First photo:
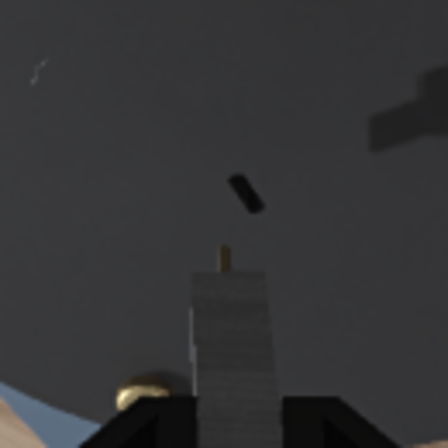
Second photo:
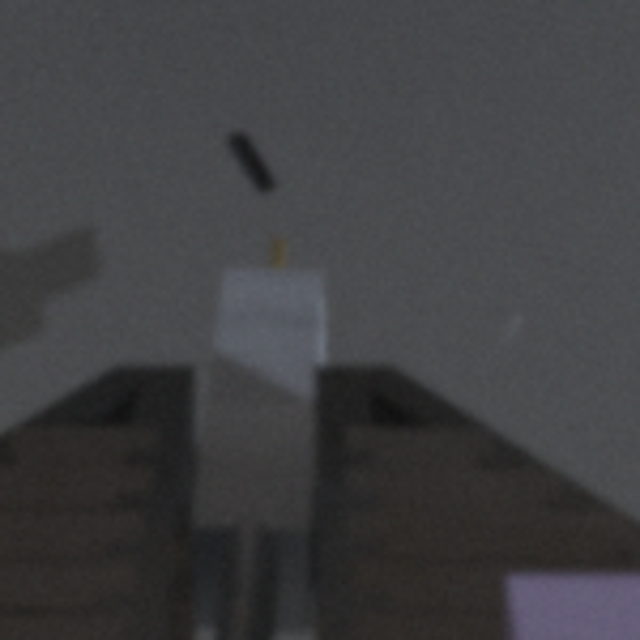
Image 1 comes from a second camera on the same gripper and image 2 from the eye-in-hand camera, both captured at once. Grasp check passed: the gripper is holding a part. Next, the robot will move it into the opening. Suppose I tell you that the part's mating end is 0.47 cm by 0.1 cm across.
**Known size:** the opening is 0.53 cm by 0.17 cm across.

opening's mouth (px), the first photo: (246, 194)
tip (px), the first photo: (224, 264)
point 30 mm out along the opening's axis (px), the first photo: (250, 434)
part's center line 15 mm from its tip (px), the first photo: (233, 381)
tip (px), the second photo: (279, 265)
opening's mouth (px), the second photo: (250, 163)
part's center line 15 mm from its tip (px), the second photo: (264, 424)
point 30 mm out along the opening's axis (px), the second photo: (238, 443)
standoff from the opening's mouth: 1.10 cm
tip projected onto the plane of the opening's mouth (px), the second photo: (280, 177)
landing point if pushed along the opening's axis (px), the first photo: (224, 185)

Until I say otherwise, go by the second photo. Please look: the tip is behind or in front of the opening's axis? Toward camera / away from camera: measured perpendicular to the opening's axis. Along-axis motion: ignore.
behind

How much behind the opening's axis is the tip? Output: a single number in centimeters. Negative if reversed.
0.11

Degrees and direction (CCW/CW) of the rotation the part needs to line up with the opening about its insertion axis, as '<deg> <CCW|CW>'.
28.2 CCW

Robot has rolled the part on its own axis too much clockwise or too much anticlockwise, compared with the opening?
clockwise

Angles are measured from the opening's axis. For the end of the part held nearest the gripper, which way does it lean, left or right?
left

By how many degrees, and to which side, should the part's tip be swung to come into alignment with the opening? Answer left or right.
2.8 degrees, left

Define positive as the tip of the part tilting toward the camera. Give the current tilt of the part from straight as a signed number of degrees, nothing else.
3.2

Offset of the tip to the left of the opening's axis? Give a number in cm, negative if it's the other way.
-0.22

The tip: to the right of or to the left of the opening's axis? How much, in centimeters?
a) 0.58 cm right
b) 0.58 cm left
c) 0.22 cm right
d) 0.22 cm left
c

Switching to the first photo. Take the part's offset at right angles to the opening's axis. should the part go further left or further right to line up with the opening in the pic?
further right

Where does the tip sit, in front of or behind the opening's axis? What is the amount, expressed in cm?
in front, 0.12 cm

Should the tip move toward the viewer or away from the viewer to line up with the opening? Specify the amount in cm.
away, 0.12 cm
